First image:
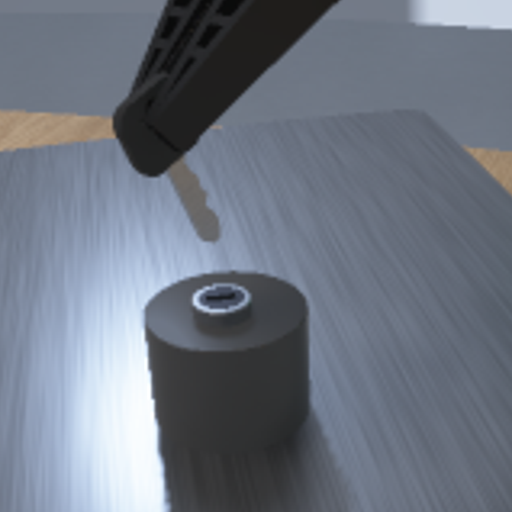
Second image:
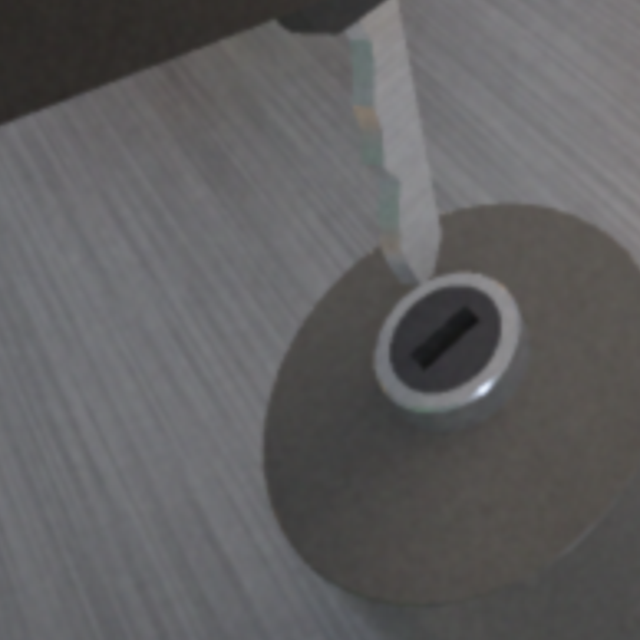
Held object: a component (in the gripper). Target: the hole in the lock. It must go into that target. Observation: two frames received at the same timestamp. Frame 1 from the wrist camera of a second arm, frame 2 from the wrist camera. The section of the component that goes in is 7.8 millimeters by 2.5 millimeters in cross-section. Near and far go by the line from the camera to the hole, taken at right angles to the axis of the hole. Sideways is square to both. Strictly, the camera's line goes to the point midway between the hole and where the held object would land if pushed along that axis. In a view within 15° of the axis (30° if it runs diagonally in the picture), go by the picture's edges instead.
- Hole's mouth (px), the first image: (221,297)
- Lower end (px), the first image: (215,238)
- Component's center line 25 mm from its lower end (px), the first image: (183,174)
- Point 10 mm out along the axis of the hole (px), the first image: (219,267)
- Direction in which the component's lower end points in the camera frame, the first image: [0.37, 0.70, 0.61]
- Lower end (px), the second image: (417,278)
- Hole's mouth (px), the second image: (445,337)
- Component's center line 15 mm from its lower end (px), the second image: (392,151)
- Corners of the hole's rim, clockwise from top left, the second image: (409,355), (465,304), (481,320), (424,372)
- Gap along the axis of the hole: 17.0 mm
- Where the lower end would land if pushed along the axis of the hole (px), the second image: (468,361)
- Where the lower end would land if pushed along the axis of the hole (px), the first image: (218,290)

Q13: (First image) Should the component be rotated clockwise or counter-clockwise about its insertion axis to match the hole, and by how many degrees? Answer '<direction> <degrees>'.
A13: clockwise 30.8

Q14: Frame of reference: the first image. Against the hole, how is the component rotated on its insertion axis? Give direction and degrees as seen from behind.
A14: Anticlockwise 30.8°

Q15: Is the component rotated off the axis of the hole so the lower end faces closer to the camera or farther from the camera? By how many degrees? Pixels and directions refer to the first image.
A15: 15.2° farther

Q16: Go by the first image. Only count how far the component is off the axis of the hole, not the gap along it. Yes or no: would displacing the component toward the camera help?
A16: Yes

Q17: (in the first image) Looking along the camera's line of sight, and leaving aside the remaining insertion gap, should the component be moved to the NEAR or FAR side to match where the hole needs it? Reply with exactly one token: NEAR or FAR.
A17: NEAR

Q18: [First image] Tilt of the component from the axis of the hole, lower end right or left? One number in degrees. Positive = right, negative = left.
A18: +17.4

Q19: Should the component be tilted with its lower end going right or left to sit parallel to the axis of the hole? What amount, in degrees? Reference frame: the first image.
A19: 17.4° left
